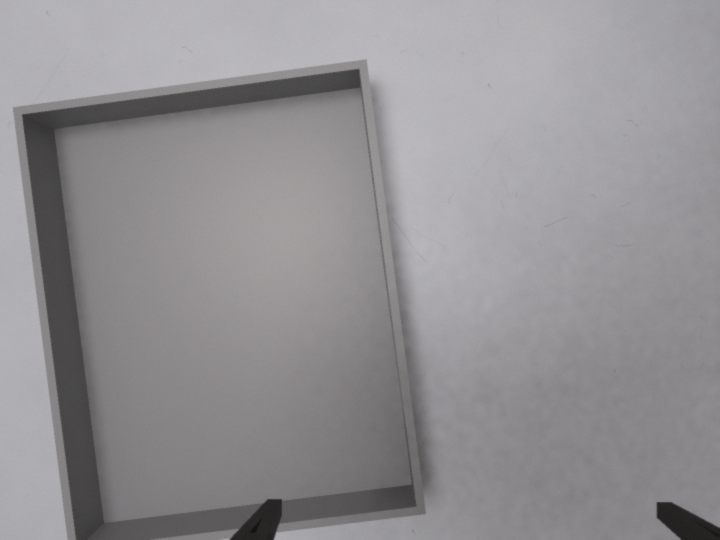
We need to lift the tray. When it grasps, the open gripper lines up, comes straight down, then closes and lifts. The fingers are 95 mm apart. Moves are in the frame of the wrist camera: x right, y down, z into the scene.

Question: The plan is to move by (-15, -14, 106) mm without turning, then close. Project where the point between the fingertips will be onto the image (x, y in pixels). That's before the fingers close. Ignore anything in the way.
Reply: (387, 370)

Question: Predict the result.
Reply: The fingers miss it, and close on air.

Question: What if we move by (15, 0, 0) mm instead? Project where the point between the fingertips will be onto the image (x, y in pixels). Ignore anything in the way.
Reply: (528, 508)

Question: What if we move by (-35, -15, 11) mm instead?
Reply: (334, 435)
